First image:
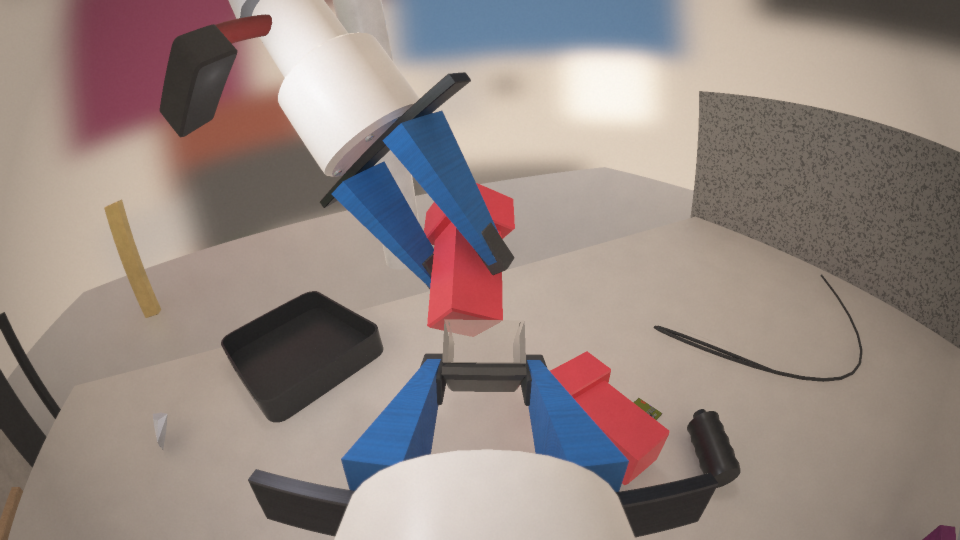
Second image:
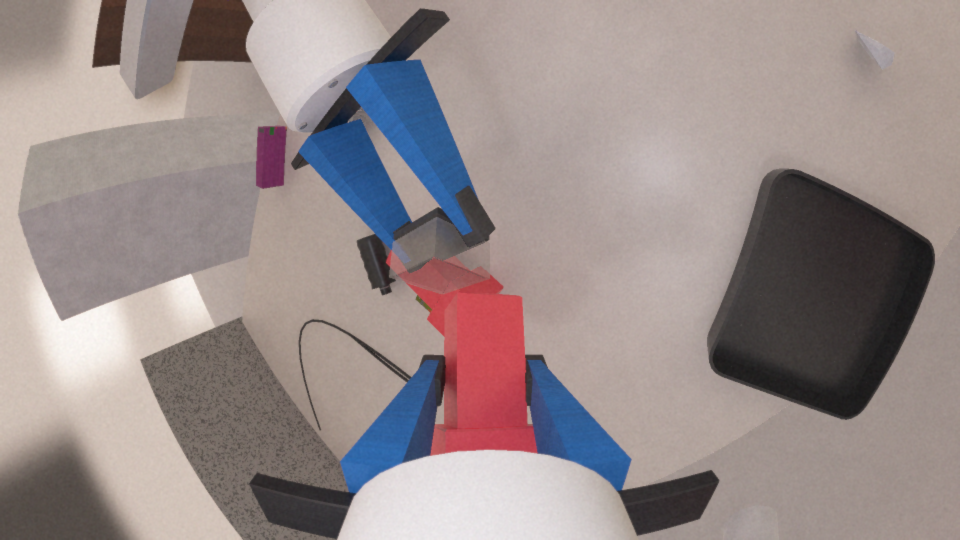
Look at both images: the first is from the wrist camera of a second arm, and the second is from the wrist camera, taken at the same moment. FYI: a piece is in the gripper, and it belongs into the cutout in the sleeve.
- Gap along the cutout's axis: 1.04 cm
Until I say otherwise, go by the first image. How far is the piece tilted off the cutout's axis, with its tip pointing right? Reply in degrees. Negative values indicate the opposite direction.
0
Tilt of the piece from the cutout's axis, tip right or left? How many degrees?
0°
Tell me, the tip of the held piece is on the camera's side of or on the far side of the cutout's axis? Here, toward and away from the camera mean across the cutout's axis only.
Far side
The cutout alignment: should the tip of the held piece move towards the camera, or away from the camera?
Towards
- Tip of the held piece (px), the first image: (463, 325)
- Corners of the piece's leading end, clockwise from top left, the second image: (459, 290), (518, 295), (499, 311), (447, 307)
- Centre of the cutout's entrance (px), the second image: (438, 278)
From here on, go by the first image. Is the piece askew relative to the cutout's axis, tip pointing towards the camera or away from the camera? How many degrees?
Towards, 1°
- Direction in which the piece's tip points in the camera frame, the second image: [-0.01, -0.93, 0.38]
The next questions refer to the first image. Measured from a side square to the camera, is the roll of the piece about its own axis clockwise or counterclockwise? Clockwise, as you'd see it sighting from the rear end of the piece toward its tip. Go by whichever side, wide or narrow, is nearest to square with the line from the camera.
Counterclockwise
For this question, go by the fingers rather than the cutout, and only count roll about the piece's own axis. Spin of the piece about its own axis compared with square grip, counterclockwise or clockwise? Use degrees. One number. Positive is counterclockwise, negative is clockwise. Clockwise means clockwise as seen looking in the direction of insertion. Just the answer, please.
-16
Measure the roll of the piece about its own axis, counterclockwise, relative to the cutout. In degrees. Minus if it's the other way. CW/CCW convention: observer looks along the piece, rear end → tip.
31
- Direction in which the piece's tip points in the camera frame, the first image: [-0.01, 0.87, -0.50]
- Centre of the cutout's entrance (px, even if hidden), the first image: (484, 332)
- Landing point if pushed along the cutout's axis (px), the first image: (463, 343)
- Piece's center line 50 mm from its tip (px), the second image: (482, 404)
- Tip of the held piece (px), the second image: (481, 302)
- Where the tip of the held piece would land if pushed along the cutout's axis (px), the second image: (481, 282)
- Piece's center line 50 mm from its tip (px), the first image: (466, 249)
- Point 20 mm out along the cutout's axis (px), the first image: (484, 295)
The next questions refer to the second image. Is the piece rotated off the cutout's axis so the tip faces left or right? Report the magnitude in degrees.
Left, 1°
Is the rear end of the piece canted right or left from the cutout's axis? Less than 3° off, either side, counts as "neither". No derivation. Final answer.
neither
